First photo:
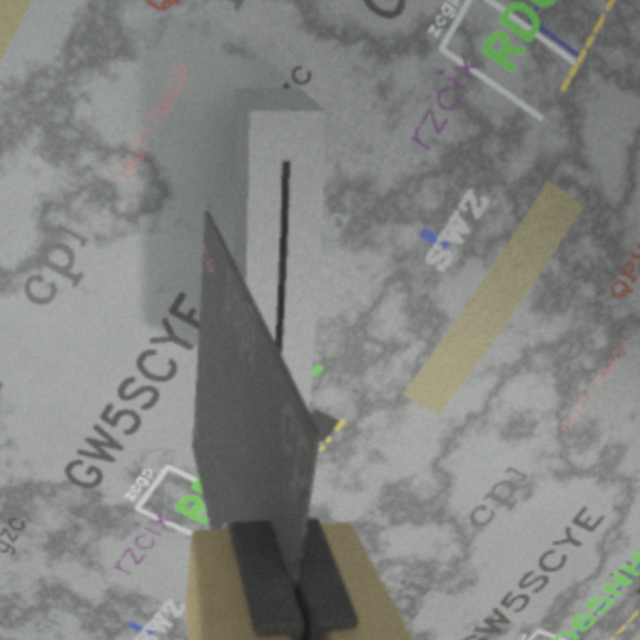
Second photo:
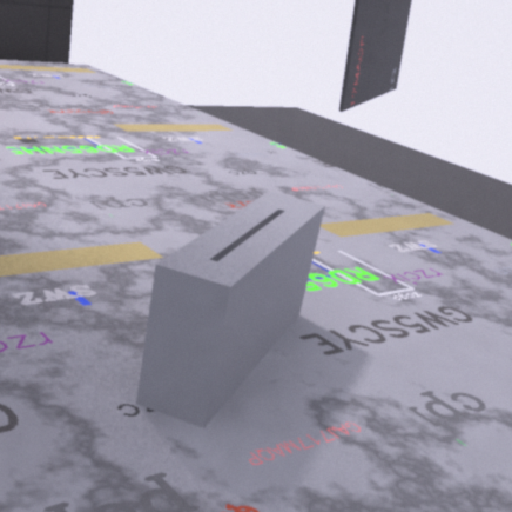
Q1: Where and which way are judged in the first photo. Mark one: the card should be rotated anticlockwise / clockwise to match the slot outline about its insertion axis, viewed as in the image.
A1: anticlockwise

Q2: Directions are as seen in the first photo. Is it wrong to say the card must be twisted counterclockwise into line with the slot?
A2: No

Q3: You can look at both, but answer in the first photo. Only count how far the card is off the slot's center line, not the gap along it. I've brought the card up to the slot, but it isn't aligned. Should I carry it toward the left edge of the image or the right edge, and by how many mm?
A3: The right edge, 21.7 mm

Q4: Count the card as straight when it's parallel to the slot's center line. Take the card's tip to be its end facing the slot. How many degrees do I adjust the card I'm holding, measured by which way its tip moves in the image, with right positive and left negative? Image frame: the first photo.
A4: 5°
